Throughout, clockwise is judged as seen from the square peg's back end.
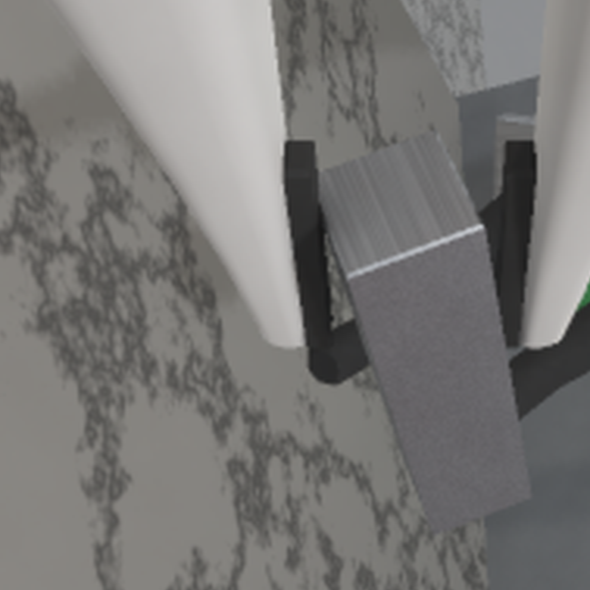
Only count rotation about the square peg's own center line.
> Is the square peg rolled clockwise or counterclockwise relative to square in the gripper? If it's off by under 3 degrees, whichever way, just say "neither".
Counterclockwise
